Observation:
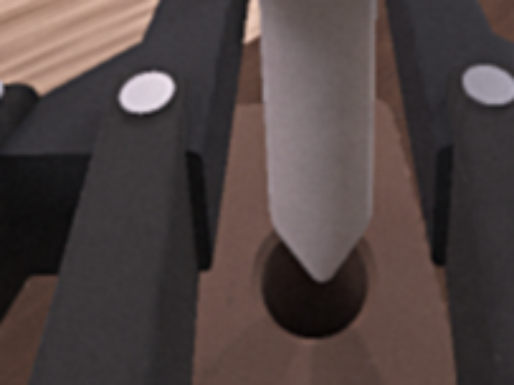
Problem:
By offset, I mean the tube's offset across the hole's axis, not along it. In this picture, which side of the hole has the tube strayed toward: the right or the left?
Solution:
It has strayed toward the right.
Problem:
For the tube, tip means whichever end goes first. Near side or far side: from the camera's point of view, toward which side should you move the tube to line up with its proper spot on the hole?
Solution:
Far side
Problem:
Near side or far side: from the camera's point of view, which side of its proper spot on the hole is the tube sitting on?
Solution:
Near side
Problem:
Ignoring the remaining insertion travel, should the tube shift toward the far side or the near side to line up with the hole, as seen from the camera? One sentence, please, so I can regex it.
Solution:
It should shift toward the far side.
